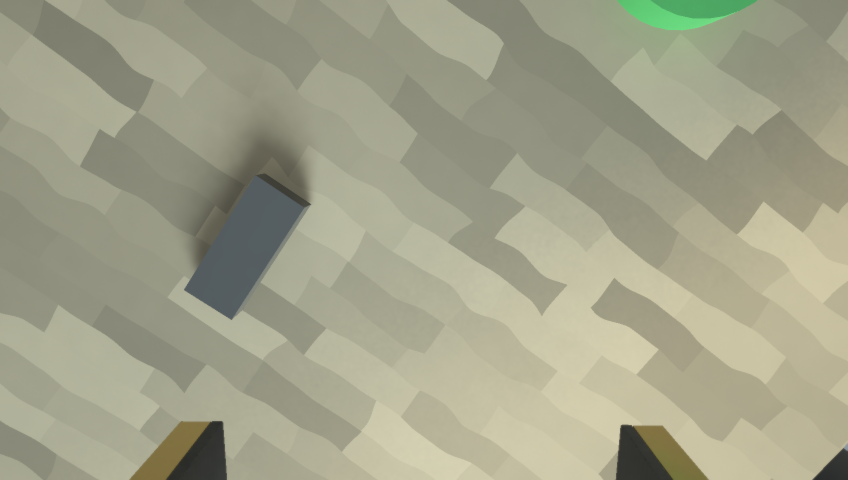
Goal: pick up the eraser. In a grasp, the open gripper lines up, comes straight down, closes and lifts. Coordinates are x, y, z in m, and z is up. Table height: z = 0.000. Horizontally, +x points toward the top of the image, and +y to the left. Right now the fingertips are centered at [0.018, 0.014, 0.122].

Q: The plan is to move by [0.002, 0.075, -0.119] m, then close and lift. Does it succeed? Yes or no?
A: Yes
